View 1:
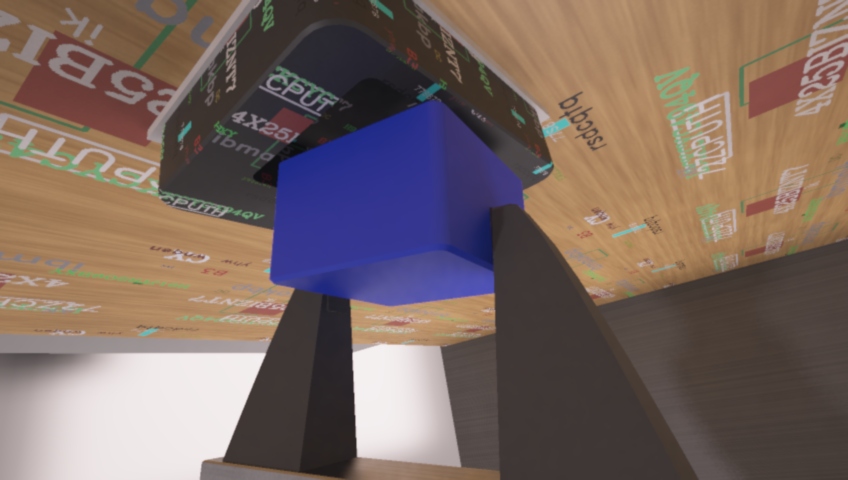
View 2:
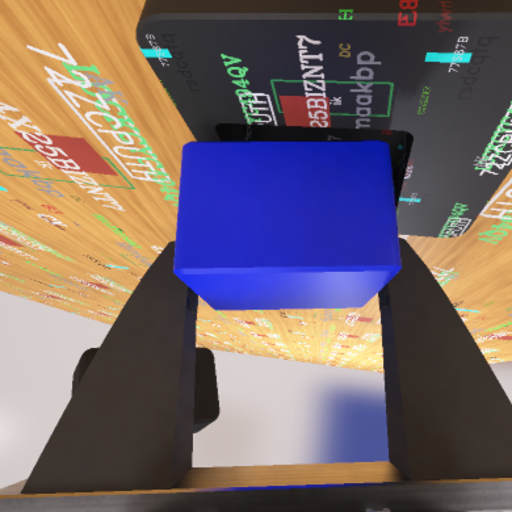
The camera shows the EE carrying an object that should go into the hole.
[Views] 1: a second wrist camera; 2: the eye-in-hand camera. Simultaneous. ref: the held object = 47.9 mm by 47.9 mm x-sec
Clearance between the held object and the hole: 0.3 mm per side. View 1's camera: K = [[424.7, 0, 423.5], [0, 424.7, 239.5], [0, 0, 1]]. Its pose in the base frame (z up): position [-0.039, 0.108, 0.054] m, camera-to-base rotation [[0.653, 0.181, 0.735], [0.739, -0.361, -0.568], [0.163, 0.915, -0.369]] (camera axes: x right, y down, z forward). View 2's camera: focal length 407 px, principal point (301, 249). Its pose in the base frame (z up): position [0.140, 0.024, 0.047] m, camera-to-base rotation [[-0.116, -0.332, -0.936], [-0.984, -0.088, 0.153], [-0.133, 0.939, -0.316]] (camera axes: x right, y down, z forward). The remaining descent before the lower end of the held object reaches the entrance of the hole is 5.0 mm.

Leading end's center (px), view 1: (407, 171)
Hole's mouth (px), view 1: (376, 165)
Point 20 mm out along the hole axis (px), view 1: (385, 230)
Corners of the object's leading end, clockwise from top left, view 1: (280, 162), (436, 97), (520, 180), (390, 215)
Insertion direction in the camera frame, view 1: [-0.16, -0.91, 0.37]
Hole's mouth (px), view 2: (317, 177)
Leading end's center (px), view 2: (287, 186)
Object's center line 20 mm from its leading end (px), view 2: (288, 253)
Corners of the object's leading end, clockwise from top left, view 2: (185, 141), (386, 139), (355, 216), (218, 217)
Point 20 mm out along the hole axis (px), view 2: (308, 242)
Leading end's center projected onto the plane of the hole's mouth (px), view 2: (289, 170)
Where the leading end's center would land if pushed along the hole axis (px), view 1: (404, 156)
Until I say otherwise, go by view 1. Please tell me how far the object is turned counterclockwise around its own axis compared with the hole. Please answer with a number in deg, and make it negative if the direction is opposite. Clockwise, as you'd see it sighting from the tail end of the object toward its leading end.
-8
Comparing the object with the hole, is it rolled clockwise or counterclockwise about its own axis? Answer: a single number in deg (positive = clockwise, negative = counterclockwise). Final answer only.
8
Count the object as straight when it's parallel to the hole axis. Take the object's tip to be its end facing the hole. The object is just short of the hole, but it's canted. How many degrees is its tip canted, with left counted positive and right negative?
-8°
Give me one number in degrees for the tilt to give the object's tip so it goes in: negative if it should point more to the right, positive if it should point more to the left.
+8°
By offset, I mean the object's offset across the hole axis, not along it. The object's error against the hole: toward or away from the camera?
Toward
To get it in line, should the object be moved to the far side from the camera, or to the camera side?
To the far side from the camera, 2.5 mm.
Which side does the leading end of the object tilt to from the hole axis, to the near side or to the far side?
Near side
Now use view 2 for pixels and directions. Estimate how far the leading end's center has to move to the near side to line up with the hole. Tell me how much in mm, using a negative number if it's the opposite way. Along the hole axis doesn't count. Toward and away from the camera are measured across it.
-1.9
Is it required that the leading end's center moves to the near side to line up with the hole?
No
